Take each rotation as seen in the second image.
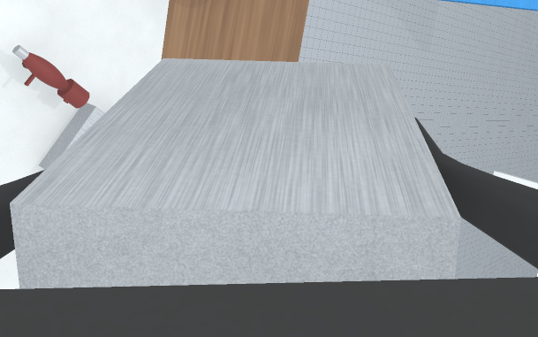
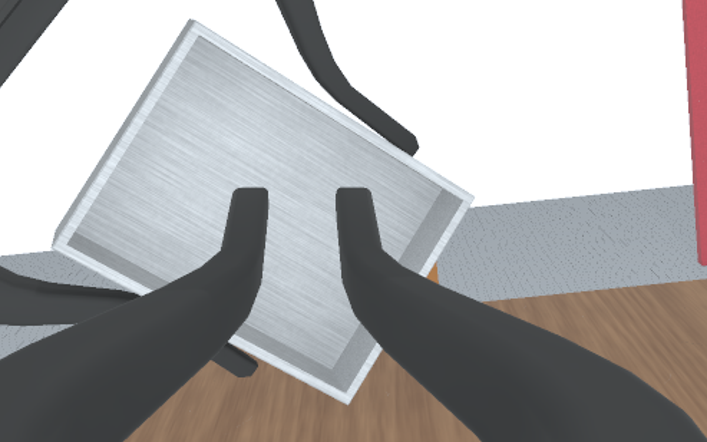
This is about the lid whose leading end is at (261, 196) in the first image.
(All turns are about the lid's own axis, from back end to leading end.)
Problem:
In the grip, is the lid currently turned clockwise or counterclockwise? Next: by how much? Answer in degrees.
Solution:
Counterclockwise, 5°

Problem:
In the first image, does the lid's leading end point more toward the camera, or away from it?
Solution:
Away
